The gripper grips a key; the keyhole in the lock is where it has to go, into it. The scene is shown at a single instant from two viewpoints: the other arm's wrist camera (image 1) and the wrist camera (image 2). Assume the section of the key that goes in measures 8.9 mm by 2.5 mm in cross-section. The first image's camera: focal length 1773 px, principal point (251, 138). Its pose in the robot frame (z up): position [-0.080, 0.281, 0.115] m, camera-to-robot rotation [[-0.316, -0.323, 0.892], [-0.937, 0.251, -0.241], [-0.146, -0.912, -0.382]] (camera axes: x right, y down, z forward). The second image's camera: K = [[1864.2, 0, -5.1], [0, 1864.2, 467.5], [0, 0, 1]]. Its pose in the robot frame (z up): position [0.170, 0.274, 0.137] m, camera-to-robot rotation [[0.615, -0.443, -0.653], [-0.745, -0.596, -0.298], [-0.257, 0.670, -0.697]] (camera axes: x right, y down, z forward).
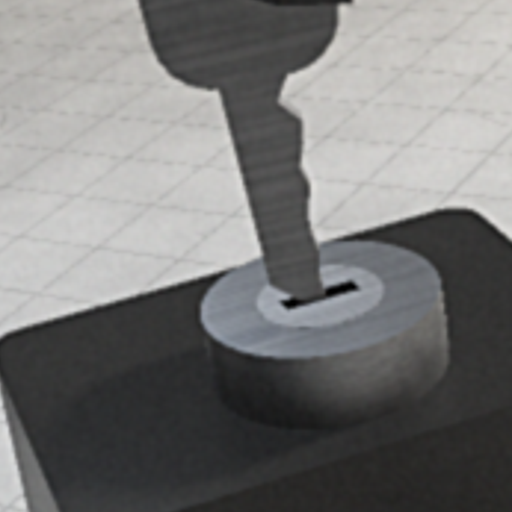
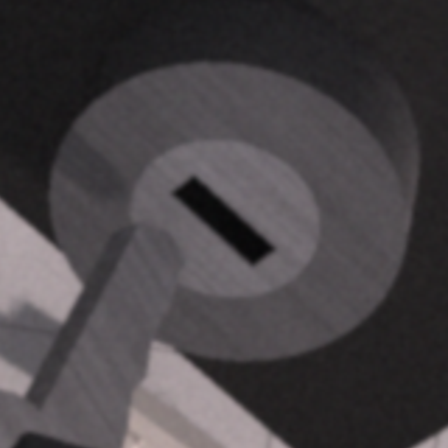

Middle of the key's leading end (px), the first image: (313, 294)
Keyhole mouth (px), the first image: (319, 295)
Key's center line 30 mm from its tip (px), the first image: (253, 56)
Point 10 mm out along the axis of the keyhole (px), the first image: (308, 218)
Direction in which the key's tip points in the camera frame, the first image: [0.23, 0.88, 0.41]
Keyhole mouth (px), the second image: (223, 220)
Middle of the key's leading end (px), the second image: (165, 251)
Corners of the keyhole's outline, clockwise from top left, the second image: (170, 192), (194, 173), (277, 248), (252, 266)
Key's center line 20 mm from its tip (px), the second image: (89, 403)
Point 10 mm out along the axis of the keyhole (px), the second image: (200, 298)
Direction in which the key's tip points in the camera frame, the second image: [0.33, -0.62, 0.71]
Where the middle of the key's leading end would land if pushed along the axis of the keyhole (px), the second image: (171, 232)
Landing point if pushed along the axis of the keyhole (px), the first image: (316, 314)

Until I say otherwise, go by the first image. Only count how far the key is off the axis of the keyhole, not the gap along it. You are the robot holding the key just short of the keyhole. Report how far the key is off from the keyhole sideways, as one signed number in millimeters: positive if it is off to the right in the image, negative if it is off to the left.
-1 mm

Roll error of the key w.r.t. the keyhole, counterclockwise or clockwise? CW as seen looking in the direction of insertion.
Clockwise

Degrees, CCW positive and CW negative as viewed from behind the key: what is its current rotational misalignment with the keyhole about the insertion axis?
-16.6°

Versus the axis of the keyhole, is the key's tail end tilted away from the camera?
No

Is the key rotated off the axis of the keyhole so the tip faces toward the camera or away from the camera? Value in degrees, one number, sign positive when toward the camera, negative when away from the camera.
-2.0

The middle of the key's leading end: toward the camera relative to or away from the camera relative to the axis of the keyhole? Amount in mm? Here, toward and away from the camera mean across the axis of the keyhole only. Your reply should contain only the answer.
Toward, 4 mm

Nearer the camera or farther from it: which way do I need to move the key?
Farther from it.

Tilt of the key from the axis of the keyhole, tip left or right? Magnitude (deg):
Right, 4.9 degrees
